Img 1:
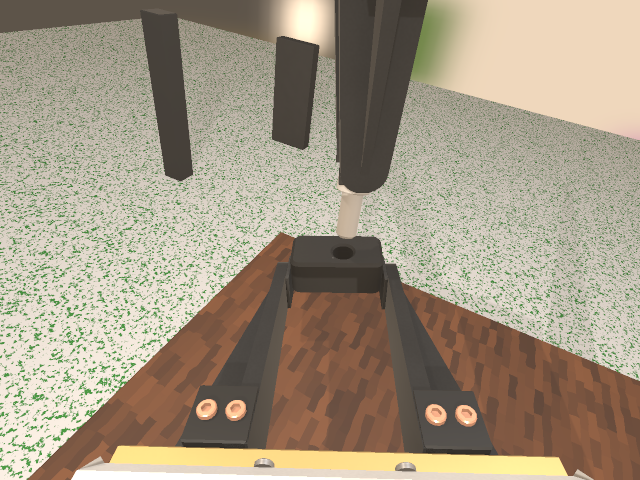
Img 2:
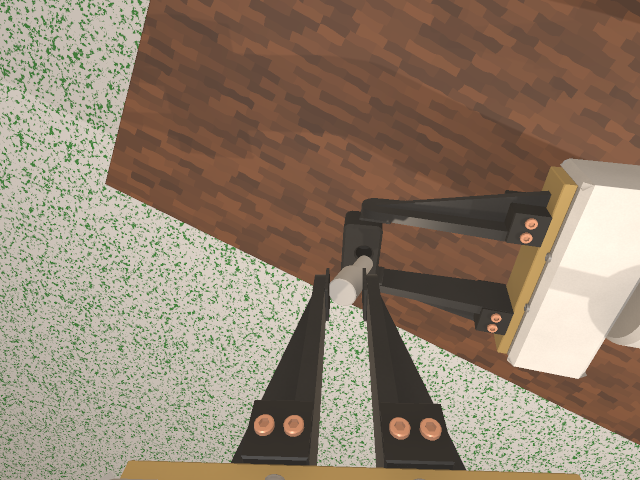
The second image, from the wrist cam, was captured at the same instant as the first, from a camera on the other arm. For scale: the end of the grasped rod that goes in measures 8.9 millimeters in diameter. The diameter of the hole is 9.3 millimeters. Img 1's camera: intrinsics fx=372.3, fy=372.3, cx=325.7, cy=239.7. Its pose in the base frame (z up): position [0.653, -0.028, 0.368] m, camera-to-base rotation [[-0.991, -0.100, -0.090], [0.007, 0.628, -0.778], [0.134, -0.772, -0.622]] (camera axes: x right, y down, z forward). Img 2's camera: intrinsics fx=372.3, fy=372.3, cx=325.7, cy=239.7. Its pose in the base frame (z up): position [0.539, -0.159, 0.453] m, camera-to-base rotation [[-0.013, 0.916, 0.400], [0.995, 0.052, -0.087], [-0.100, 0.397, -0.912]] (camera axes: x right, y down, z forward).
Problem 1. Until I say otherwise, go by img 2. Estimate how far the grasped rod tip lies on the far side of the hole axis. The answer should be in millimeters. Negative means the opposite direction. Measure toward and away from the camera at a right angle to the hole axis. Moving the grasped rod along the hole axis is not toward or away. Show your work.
Img 2: tip at [365, 262], hole at [363, 253]
Img 1: tip at [345, 236], hole at [343, 251]
Let g be the gap along the axis, d the offset away from img 2's camera, and s the offset to the right in img 2
s ≈ 1.3 mm
In img 2 it looks 4.5 mm out along the axis: 0.56 g + 0.83 d = 4.5
In img 1 it looks 6.4 mm out along the axis: 0.76 g - 0.05 d - 0.64 s = 6.4
Solving: g = 9.5 mm, d = -1.0 mm
So: -1.0
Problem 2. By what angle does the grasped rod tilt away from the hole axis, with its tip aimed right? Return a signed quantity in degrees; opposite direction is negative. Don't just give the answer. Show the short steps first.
Tip at [365, 262]
30 mm back along its center line: [346, 287]
If it were straight, that would be at [364, 298]
The difference has a component of 18.9 px left
At about 2.11 px/mm, that's 18.9 / 2.11 = 9.0 mm
Its tail end leans asin(9.0 / 30) = 17° that way, so its tip points right
So: 17
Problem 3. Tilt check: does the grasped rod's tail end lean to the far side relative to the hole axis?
No
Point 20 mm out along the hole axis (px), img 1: [343, 214]
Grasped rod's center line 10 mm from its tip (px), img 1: [349, 214]
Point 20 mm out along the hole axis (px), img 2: [362, 275]
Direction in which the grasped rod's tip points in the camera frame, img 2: [0.40, -0.35, 0.85]
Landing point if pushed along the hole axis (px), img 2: [366, 252]
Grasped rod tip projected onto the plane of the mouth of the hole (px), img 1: [345, 253]
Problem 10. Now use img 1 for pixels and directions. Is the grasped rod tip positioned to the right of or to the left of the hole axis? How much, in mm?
Right, 0.9 mm
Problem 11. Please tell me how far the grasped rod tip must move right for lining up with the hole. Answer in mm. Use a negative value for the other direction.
-0.9
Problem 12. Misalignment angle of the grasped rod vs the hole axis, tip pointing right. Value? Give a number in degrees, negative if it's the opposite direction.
-8
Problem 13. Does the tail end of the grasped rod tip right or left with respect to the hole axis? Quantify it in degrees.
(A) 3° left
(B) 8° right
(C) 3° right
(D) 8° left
B
